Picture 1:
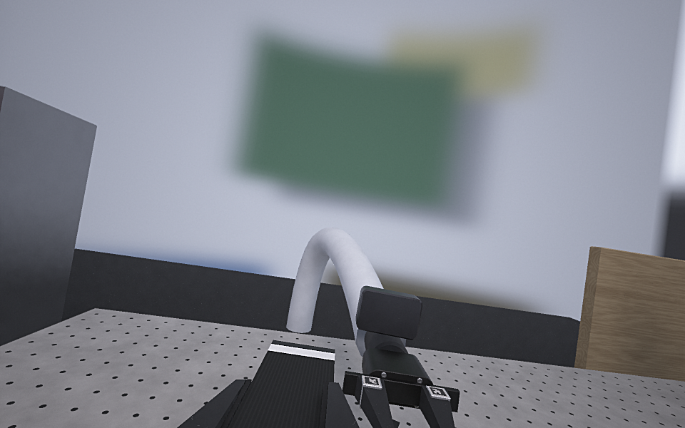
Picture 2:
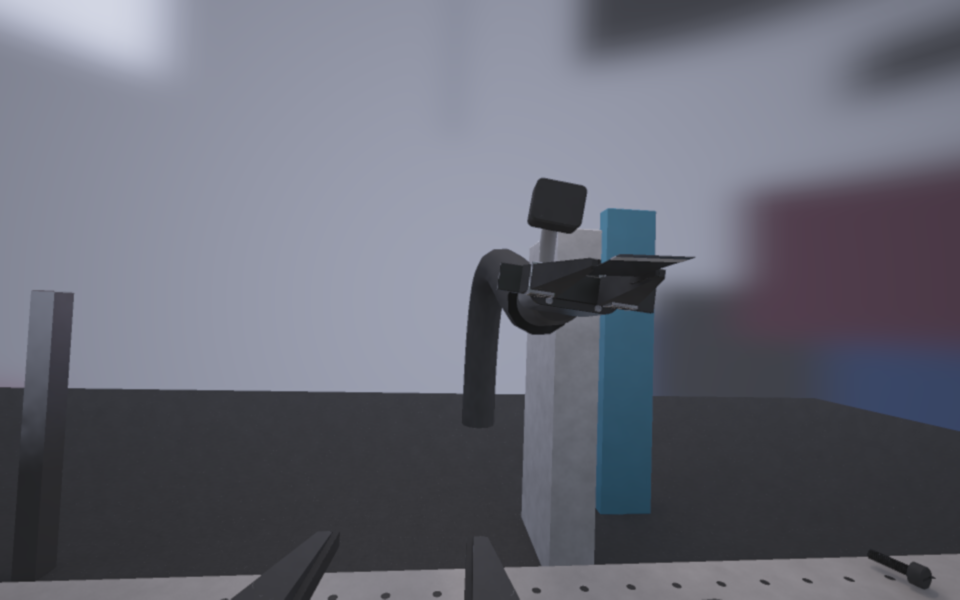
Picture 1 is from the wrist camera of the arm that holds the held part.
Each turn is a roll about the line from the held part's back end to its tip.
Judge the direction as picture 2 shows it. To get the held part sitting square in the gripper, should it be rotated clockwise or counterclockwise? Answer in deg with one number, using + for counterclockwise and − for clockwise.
-7
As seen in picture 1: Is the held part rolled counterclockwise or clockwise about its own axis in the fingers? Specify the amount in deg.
7° clockwise
